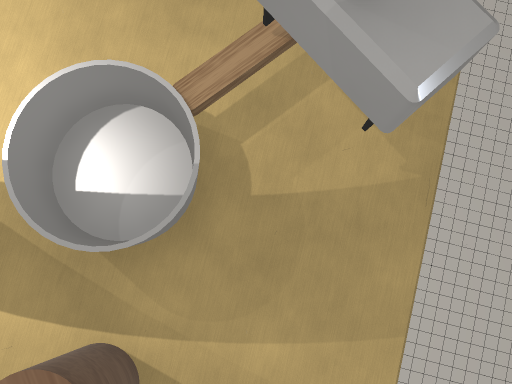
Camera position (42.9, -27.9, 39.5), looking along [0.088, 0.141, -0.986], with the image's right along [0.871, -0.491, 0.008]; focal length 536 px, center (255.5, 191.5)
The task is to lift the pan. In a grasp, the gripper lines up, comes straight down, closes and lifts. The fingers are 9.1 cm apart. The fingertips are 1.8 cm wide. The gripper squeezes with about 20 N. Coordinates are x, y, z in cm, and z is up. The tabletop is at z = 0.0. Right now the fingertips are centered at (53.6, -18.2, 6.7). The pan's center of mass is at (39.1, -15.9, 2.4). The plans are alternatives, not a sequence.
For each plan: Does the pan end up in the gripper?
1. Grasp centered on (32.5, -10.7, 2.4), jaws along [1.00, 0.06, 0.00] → No.
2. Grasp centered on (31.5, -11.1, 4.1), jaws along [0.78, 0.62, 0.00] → No.
